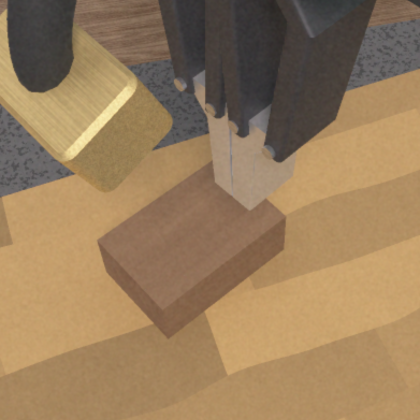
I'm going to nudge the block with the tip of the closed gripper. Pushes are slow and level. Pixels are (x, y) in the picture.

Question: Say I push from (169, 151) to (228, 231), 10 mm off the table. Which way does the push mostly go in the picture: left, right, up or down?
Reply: down

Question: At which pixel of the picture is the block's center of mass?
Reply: (194, 244)

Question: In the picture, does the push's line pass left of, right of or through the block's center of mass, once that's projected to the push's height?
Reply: Right of it

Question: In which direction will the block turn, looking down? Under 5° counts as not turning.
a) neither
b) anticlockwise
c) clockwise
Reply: c
